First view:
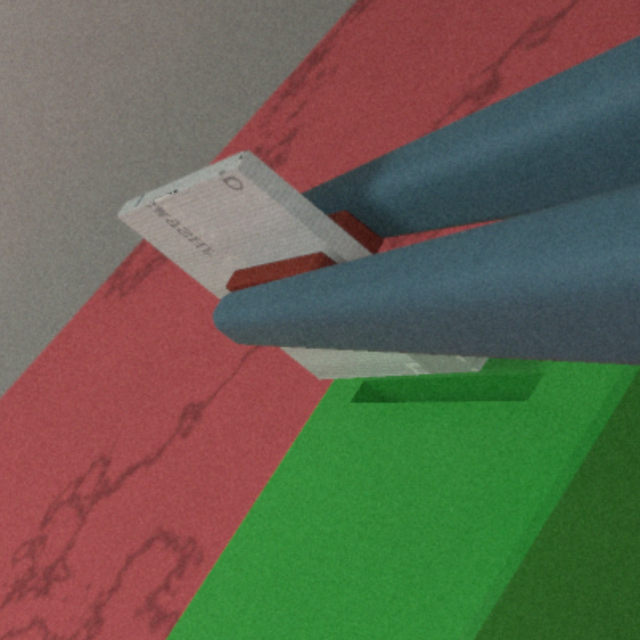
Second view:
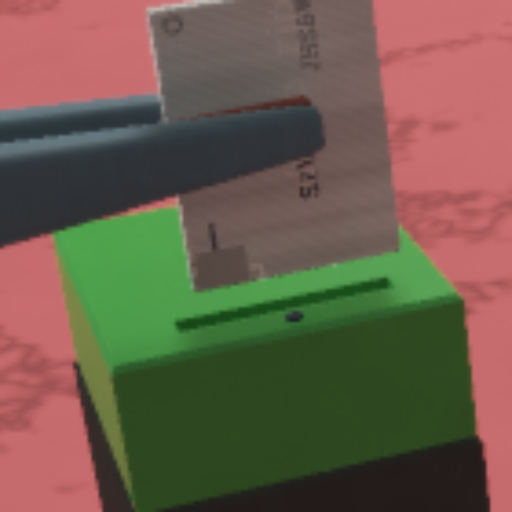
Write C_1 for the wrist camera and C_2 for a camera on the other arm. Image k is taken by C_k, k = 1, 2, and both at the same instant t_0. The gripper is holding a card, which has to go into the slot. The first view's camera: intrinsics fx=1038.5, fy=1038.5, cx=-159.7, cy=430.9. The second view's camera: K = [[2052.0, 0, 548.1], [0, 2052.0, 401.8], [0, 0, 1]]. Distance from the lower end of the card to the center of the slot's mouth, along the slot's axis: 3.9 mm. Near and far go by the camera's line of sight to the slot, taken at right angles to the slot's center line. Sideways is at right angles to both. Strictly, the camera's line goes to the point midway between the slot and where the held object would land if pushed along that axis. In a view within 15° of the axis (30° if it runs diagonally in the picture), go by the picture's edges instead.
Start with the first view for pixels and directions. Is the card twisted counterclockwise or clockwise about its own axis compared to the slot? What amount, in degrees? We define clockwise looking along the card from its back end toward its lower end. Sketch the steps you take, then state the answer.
Across its lower end, its midline runs from (392, 376) to (402, 361)
Matched to the slot, that would run from (392, 376) to (402, 361)
So it's rolled about 0°
=> 0°

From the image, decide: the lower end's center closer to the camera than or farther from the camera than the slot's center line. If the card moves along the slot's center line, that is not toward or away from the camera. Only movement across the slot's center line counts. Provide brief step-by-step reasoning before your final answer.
The first view: lower end at (397, 369), slot at (436, 389)
The second view: lower end at (297, 269), slot at (285, 304)
Let g be the gap along the axis, d the offset away from the first view's camera, and s the offset downward in the first view
s ≈ 0.9 mm
In the first view it looks 4.2 mm out along the axis: 0.85 g + 0.52 d = 4.2
In the second view it looks 1.9 mm across the axis (right is positive): 0.96 d + 0.29 s = 1.9
Solving: g = 3.9 mm, d = 1.7 mm
=> farther
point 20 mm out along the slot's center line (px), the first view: (299, 276)
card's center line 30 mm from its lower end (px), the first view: (188, 197)
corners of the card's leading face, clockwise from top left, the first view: (330, 366), (492, 355), (480, 372), (320, 380)
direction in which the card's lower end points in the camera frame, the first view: [0.80, 0.58, 0.16]
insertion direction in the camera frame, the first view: [0.80, 0.58, 0.16]
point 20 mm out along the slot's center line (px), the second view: (261, 137)
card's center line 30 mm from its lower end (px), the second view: (261, 10)
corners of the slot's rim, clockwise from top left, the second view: (173, 321), (387, 276), (394, 286), (178, 332)
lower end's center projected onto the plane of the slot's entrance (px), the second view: (301, 300)
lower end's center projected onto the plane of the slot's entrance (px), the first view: (423, 390)
